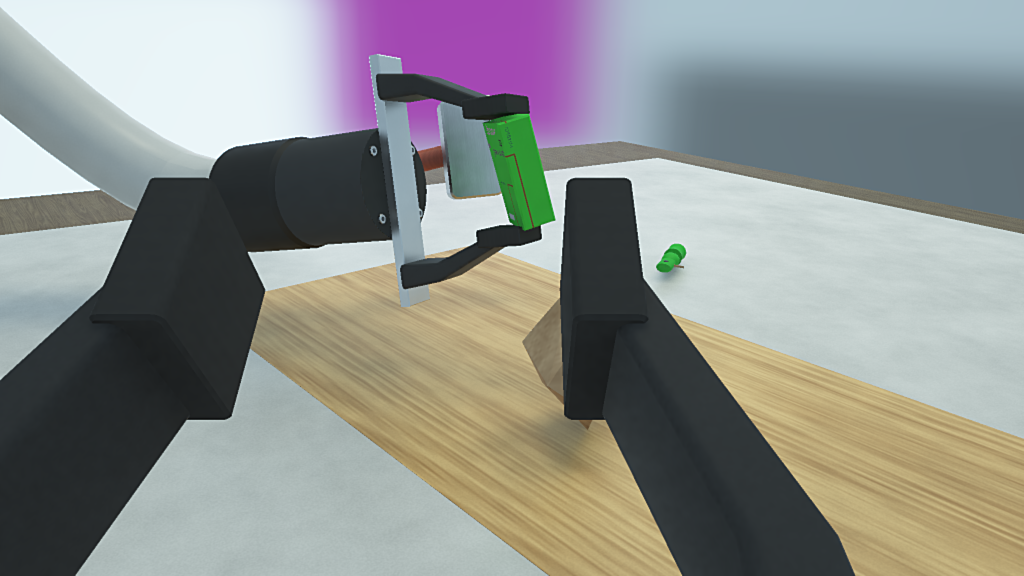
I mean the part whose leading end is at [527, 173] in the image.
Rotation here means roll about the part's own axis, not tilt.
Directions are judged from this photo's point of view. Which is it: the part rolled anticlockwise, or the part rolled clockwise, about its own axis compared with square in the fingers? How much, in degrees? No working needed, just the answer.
11° anticlockwise
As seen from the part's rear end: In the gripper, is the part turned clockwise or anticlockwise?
clockwise
